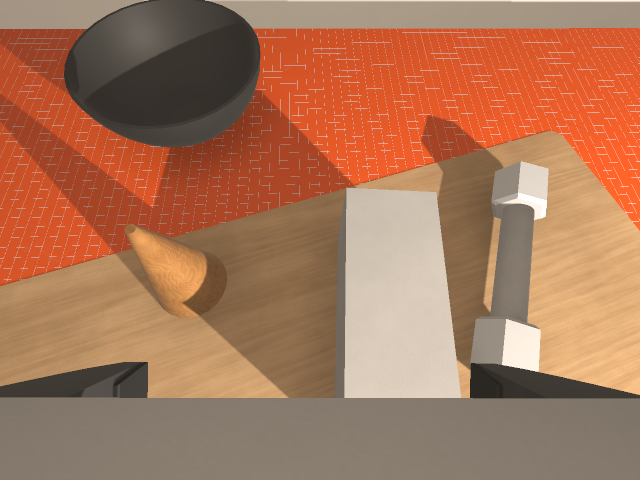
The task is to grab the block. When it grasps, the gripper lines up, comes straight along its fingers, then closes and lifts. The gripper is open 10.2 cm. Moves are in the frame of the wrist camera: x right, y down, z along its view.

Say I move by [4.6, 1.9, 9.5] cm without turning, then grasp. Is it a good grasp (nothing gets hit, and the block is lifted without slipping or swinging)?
Yes.

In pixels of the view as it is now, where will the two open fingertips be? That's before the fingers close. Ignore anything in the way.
[307, 346] and [474, 346]

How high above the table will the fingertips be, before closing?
5.5 cm
